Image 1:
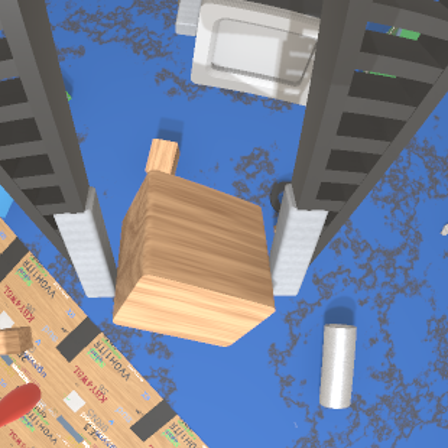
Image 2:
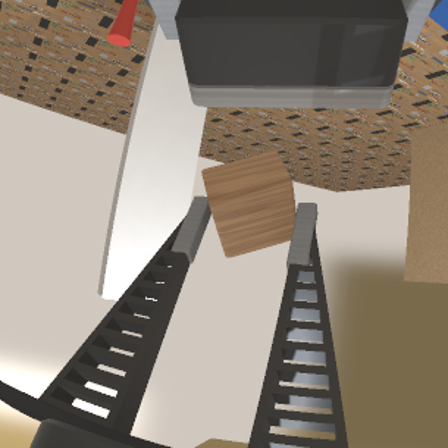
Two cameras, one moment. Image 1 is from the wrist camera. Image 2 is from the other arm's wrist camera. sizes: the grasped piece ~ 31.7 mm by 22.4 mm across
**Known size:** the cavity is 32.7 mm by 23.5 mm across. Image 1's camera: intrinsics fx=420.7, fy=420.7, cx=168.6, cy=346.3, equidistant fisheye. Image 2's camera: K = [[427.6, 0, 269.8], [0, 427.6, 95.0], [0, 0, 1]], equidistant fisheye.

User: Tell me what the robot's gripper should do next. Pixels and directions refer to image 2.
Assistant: Swing the grasped piece's back end 4 degrees left and 13 degrees to the far side, pivoting on its leading end. Turn it 19 degrees counterclockwise, as seen from its back end. Shift the grasped piece 16.2 mm right and 8.0 mm to the near side. Then slide it straight in.
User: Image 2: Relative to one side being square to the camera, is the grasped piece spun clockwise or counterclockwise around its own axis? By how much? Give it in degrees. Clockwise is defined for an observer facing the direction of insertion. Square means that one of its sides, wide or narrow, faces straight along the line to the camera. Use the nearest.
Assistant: 5 degrees clockwise
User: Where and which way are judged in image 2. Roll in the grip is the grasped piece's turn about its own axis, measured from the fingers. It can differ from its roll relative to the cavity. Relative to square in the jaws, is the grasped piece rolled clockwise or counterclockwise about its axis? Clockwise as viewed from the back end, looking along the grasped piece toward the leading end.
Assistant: clockwise
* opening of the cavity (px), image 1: (262, 57)
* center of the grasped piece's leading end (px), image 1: (190, 214)
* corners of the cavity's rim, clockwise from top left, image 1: (220, 21), (319, 44), (299, 91), (210, 72)
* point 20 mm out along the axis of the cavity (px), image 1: (262, 94)
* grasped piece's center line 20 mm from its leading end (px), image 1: (191, 276)
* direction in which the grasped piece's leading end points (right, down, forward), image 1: [0.02, -0.91, 0.42]
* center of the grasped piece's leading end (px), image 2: (245, 177)
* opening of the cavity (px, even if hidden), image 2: (291, 55)
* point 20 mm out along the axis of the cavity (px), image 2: (290, 108)
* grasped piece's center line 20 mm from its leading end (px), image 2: (252, 212)
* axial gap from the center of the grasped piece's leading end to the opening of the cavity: 65.3 mm
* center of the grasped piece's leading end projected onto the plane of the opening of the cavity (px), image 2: (228, 39)
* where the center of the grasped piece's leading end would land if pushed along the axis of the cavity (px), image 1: (210, 61)
